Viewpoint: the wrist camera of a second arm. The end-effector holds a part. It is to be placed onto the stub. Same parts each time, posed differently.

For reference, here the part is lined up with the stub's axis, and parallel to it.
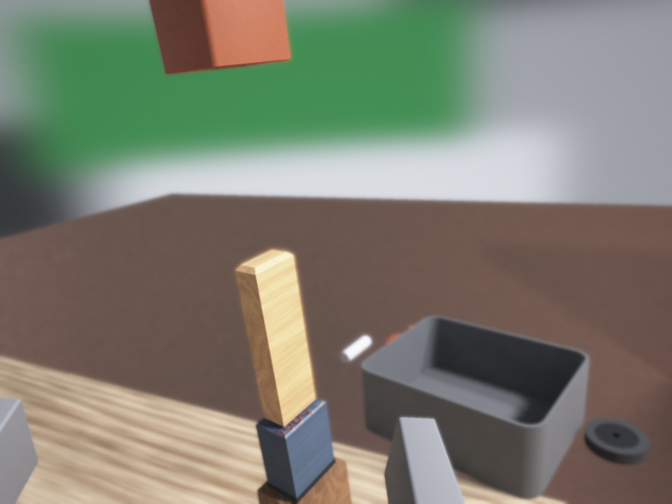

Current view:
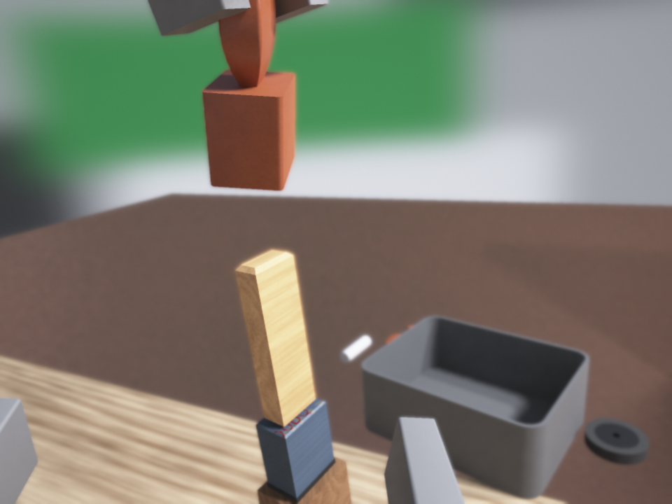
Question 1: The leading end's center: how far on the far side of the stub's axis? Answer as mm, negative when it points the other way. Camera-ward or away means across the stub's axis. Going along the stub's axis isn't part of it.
6

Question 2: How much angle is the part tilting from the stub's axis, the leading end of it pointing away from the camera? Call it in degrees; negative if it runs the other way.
12.4

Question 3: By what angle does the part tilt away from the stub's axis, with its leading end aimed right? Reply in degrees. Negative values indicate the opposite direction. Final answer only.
-6.9

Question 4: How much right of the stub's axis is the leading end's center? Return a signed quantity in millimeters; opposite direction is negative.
2
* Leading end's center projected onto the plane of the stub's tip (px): (269, 250)
